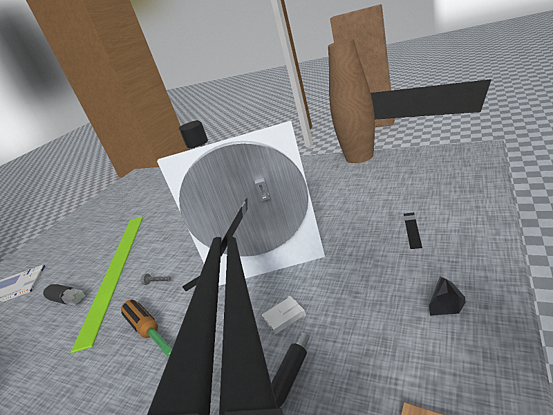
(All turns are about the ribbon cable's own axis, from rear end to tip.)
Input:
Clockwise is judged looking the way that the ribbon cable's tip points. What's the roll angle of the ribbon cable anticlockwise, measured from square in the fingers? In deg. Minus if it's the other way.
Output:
1
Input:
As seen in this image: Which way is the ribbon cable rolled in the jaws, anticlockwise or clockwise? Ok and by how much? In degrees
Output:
anticlockwise, 1 degree
